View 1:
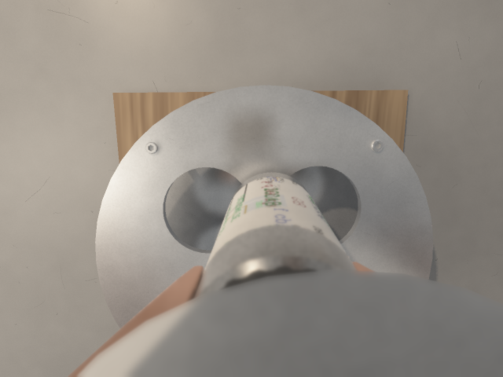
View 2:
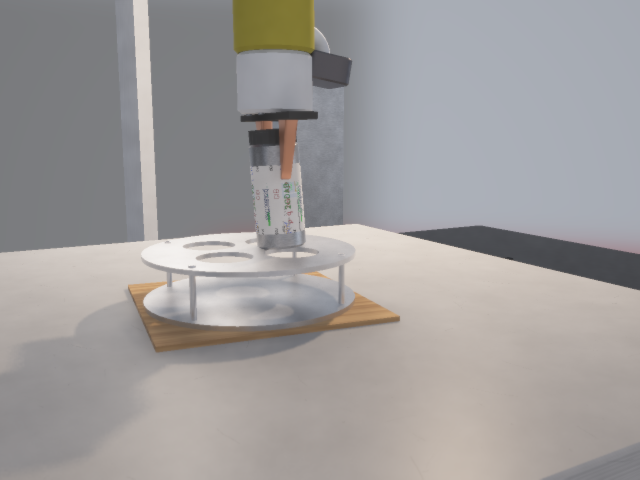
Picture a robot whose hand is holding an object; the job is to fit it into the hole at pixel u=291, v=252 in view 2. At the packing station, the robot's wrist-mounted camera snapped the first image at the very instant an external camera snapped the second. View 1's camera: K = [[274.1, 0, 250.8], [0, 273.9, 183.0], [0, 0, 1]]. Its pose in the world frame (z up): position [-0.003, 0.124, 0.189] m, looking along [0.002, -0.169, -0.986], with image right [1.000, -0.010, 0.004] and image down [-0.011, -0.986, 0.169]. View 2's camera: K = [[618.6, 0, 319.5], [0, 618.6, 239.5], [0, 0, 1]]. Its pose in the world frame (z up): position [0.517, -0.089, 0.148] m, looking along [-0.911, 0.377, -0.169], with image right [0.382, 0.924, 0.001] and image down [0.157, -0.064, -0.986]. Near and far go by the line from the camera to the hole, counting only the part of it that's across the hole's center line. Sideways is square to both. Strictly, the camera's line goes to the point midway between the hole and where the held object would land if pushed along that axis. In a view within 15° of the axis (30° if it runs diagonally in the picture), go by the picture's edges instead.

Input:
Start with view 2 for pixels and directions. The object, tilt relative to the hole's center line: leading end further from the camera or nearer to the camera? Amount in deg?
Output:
Nearer, 1.2 degrees
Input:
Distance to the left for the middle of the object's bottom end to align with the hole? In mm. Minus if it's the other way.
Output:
-8
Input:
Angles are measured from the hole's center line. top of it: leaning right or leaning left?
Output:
left
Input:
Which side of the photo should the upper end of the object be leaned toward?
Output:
The right.
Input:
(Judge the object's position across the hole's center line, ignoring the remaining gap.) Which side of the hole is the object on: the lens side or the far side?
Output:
the far side
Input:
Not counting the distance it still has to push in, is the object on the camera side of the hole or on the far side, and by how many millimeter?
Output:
On the far side, 23 mm.
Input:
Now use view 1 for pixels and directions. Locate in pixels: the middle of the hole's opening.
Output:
(316, 210)
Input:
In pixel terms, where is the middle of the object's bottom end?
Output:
(271, 212)
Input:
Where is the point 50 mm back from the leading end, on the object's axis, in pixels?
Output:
(275, 260)
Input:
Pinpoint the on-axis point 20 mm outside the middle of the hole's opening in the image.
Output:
(327, 221)
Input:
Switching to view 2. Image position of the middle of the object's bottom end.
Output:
(281, 245)
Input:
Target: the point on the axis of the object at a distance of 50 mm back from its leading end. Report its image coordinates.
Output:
(277, 189)
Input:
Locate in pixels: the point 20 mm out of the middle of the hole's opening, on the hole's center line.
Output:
(291, 228)
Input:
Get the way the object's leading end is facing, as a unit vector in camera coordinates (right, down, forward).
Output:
[0.07, 0.99, 0.15]
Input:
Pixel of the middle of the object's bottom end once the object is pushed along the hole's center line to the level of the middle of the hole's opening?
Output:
(281, 247)
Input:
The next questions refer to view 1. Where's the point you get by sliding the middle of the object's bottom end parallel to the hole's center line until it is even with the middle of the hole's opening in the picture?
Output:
(270, 211)
